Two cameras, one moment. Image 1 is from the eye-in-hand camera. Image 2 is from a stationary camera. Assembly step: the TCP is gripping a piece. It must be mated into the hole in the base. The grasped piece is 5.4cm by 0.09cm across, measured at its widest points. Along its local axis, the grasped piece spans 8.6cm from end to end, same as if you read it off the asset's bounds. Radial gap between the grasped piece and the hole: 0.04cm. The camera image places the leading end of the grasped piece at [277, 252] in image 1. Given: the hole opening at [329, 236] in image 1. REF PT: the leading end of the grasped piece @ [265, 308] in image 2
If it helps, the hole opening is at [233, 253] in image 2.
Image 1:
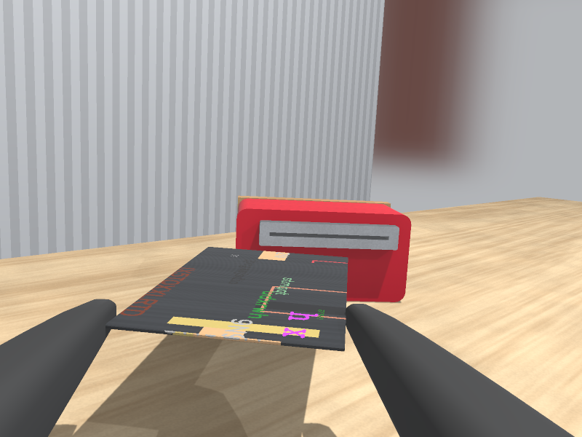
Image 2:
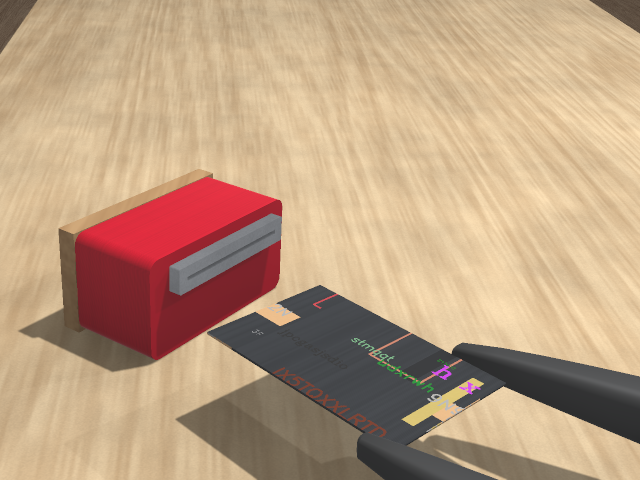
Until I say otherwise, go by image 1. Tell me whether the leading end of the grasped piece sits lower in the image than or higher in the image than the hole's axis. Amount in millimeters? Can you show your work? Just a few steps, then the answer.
Leading end at [277, 252], hole at [329, 236]
Gap along the axis ≈ 35.3 mm
Pushed straight in, it lands at [272, 235]
Its miss has a component of 1.8 px toward the top of the picture
Scale that way ≈ 2.17 px/mm
Offset = 1.8 / 2.17 = 0.8 mm
Final answer: higher, 0.8 mm

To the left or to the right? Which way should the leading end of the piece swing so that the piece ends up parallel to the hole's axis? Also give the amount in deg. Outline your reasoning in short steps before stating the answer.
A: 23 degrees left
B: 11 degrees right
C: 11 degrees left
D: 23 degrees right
Leading end at [277, 252]
50 mm back along its center line: [252, 290]
If it were straight, that would be at [286, 292]
The difference has a component of 34.1 px to the left
At about 3.47 px/mm, that's 34.1 / 3.47 = 9.8 mm
Its back end leans asin(9.8 / 50) = 11° that way, so its leading end points to the right
Final answer: C
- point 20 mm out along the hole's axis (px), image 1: [337, 245]
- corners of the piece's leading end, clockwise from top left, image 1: [212, 246], [344, 256], [344, 259], [212, 249]
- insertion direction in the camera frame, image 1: [-0.08, -0.16, 0.98]
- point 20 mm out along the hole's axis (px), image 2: [274, 268]
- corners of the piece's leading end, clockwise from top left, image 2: [209, 330], [317, 285], [316, 287], [209, 332]
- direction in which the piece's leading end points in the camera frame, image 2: [-0.71, -0.34, 0.62]
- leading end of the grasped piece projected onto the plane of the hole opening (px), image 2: [190, 278]
